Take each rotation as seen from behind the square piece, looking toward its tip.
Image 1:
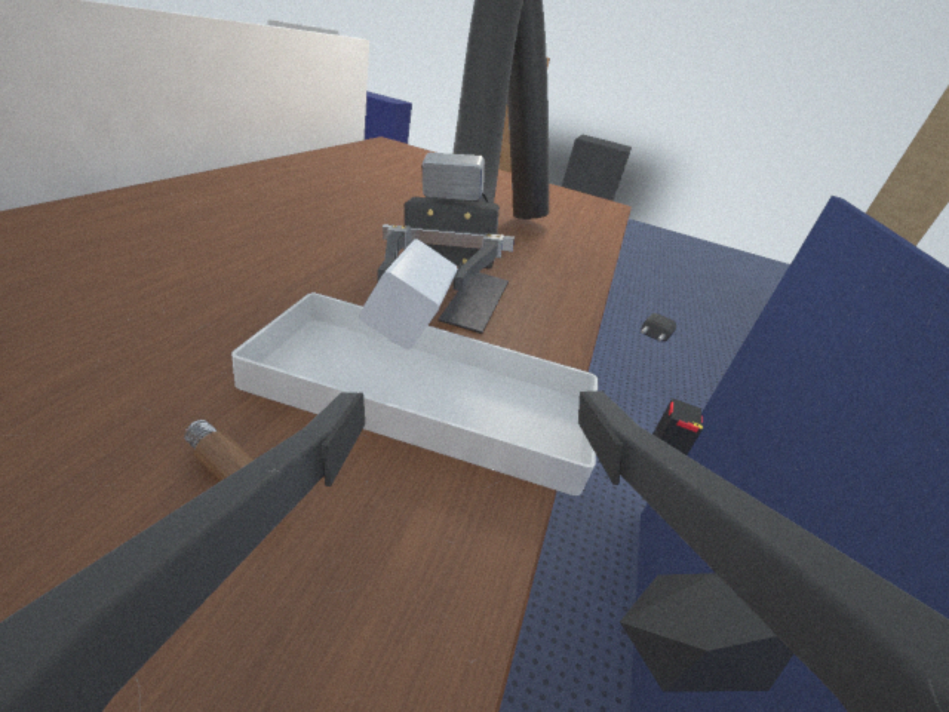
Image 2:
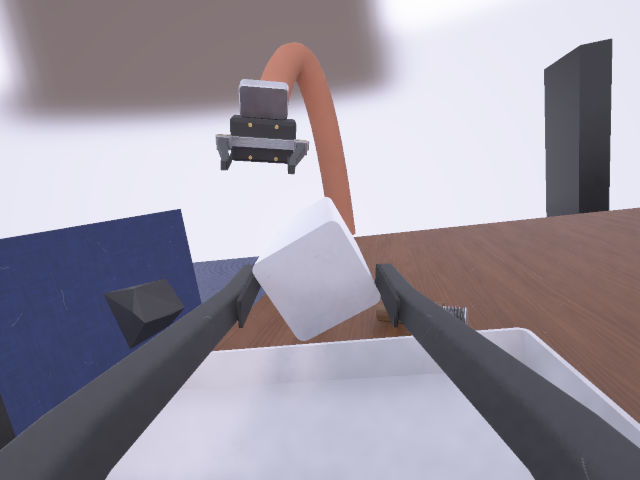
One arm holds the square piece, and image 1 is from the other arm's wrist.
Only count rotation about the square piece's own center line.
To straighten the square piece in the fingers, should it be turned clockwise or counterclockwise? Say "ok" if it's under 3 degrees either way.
Clockwise
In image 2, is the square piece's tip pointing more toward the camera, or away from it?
Away
